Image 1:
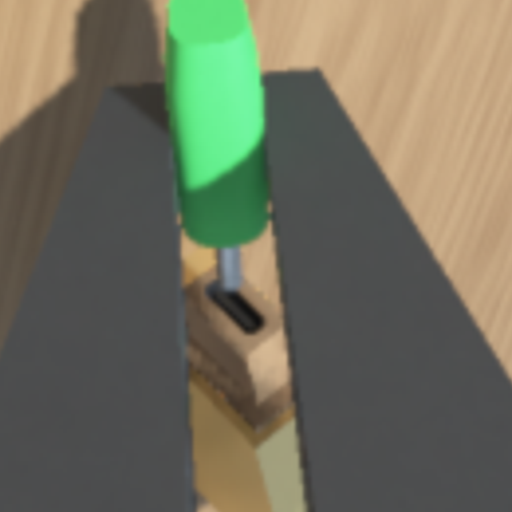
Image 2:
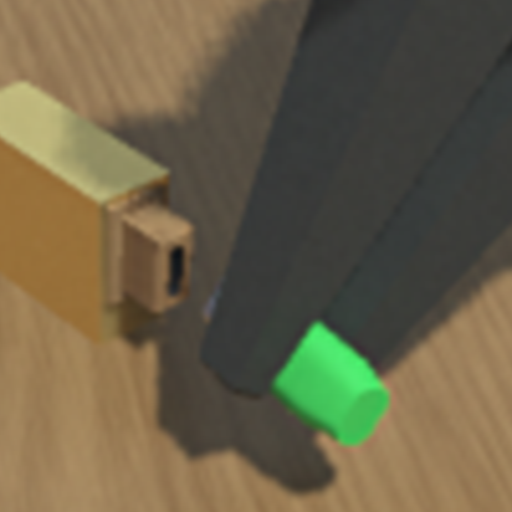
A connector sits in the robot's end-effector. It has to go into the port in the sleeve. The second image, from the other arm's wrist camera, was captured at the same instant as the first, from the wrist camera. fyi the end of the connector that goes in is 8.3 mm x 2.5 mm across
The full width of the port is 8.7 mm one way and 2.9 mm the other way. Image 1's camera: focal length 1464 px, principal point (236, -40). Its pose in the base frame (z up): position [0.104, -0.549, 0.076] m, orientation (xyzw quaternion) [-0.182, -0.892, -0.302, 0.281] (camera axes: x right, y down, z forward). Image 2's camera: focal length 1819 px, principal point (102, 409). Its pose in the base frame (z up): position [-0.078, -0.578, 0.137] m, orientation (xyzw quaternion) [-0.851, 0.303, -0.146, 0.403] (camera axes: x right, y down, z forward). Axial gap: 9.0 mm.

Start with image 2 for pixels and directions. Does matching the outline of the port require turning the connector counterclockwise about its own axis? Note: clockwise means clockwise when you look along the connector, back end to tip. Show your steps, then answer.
Across its tip, its midline runs from (204, 318) to (234, 267)
Matched to the port, that would run from (218, 317) to (220, 268)
So it's rolled about 34° clockwise
Answer: yes

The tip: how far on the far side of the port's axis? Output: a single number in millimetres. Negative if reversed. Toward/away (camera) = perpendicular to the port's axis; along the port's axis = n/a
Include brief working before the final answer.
Image 2: tip at (219, 293), port at (175, 271)
Image 1: tip at (228, 260), port at (234, 306)
Let g be the gap along the axis, d the offset away from image 2's camera, and s the offset downward in image 2
s ≈ -0.9 mm
In image 2 it looks 6.6 mm out along the axis: 0.8 g + 0.61 d = 6.6
In image 1 it looks 0.6 mm across the axis (right is positive): -0.94 d + 0.34 s = 0.6
Solving: g = 9.0 mm, d = -1.0 mm
Answer: -1.0

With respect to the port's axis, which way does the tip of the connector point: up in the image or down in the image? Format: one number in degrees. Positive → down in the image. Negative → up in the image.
-5

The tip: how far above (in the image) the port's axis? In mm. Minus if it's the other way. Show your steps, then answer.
Tip at (219, 293), port at (175, 271)
Gap along the axis ≈ 9.0 mm
Pushed straight in, it lands at (175, 263)
Its miss has a component of 6.5 px up in the image
Scale that way ≈ 7.22 px/mm
Offset = 6.5 / 7.22 = 0.9 mm
Answer: 0.9
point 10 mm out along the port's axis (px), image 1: (219, 246)
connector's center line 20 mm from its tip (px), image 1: (215, 110)
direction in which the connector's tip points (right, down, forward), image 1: [0.06, 0.81, 0.59]
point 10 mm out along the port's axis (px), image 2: (224, 304)
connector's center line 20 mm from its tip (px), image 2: (308, 370)
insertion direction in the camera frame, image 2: [-0.63, -0.49, 0.60]
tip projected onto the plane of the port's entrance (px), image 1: (242, 313)
